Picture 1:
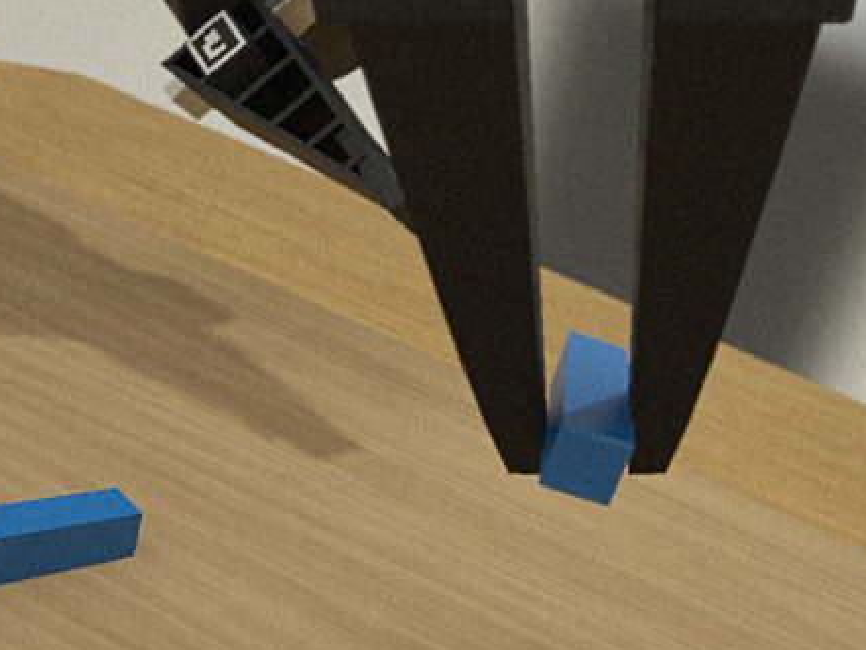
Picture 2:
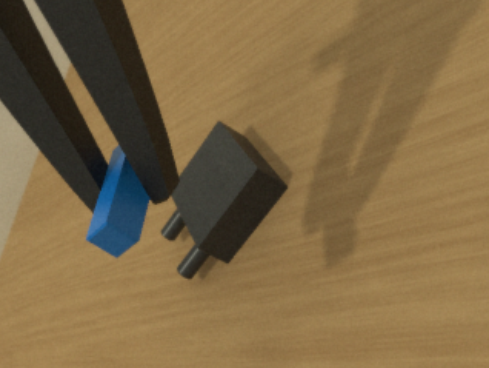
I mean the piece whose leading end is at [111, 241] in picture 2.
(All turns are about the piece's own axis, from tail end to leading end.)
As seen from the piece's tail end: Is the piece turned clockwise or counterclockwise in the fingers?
clockwise
